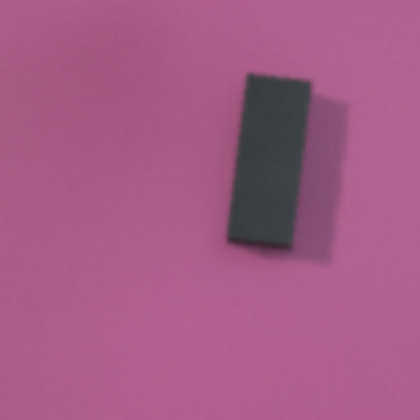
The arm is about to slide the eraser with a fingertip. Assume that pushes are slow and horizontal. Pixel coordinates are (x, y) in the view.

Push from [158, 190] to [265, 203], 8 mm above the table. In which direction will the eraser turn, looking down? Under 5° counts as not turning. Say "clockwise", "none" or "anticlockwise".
anticlockwise
